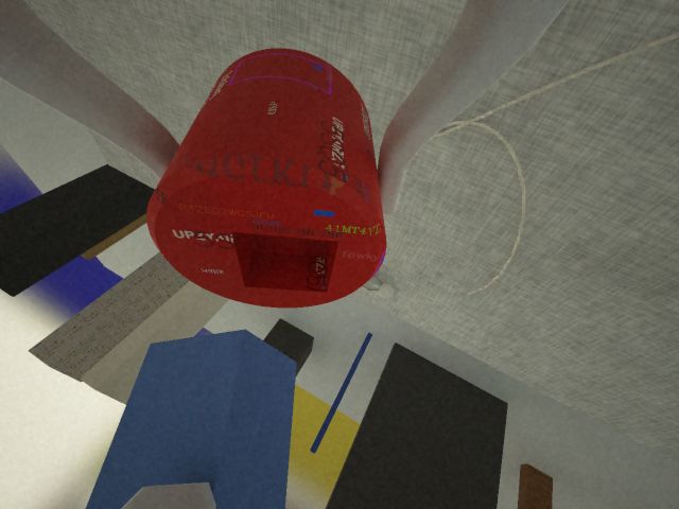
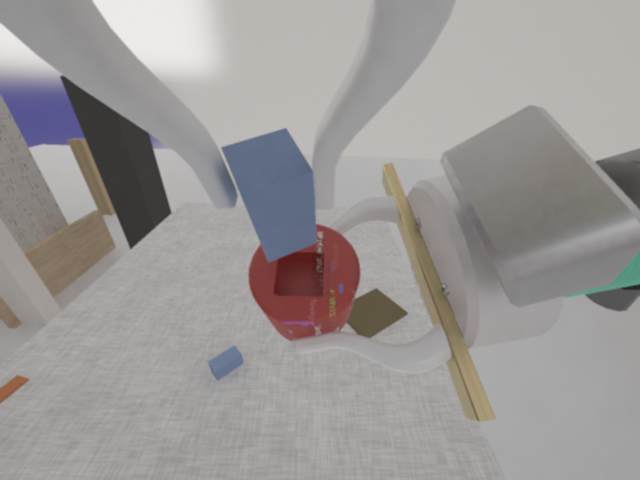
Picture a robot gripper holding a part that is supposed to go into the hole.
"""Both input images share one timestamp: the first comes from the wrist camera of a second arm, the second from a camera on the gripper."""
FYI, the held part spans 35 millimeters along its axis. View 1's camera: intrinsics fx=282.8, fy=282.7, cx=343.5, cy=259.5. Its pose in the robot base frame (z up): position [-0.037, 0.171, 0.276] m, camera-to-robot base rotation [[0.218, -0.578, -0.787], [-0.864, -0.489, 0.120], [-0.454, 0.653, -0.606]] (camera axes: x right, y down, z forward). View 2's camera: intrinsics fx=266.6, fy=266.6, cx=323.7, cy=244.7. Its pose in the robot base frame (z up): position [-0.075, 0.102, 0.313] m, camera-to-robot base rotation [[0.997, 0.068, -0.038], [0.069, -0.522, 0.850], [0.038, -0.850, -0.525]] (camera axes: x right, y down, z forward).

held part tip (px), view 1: [230, 353]
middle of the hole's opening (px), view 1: [286, 266]
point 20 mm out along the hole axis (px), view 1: [274, 362]
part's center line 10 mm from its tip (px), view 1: [217, 413]
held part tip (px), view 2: [283, 232]
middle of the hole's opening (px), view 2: [299, 273]
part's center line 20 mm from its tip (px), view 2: [275, 197]
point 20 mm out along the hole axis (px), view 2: [295, 249]
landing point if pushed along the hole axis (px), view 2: [289, 254]
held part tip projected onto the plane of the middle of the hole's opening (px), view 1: [247, 276]
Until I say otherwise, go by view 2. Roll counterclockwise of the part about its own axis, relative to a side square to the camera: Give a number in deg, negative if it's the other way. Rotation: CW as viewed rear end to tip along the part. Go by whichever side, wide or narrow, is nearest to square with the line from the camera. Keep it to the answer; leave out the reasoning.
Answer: 10
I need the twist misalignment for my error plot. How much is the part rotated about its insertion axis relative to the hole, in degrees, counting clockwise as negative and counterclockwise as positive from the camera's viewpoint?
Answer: 26°
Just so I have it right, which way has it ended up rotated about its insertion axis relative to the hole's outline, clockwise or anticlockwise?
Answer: Anticlockwise
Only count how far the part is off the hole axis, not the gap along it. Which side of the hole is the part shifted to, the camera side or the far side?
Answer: The far side, 10 mm.
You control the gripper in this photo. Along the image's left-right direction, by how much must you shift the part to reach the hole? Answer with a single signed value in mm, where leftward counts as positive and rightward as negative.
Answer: -3 mm
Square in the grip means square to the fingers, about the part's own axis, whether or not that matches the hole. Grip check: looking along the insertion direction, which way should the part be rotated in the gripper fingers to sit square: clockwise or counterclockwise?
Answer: Clockwise
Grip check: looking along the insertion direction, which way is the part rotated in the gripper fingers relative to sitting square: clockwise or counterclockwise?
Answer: Counterclockwise
